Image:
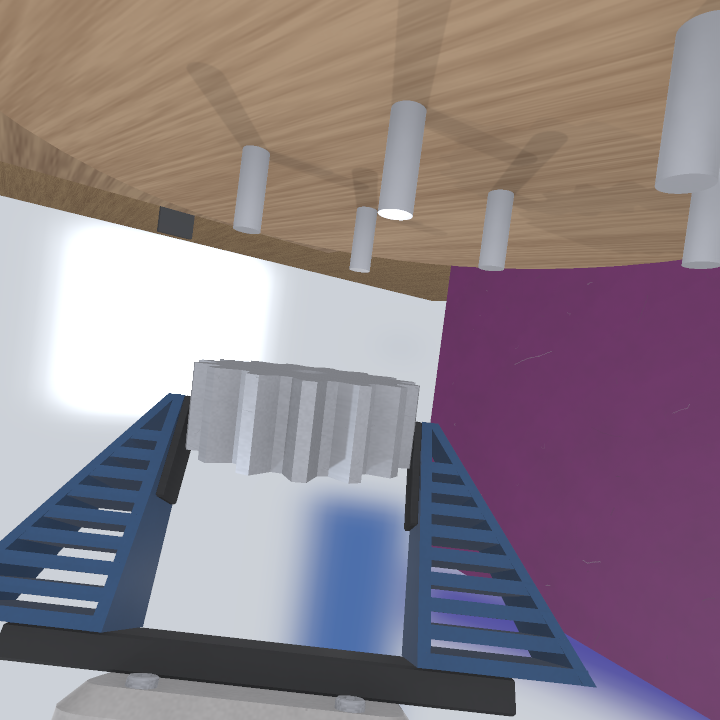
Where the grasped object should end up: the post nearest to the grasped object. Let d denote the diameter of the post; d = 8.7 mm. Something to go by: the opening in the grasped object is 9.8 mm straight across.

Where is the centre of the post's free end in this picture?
[395, 214]
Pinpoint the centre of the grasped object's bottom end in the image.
[310, 371]
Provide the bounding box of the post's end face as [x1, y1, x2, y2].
[377, 208, 412, 220]
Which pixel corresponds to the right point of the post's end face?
[412, 217]
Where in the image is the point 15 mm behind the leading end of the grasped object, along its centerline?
[303, 430]
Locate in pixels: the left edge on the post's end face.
[377, 212]
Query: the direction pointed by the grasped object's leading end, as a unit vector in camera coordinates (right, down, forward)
[0.11, -0.99, -0.03]
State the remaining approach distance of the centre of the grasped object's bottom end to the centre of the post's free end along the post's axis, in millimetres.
41.1 mm
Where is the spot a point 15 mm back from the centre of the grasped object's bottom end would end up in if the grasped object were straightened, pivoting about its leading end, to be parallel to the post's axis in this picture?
[302, 430]
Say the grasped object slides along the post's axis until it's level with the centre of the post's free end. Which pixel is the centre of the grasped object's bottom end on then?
[331, 208]
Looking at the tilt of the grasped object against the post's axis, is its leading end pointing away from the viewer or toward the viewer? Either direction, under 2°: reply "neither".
neither
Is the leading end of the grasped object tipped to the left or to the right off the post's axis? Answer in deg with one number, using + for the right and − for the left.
-1
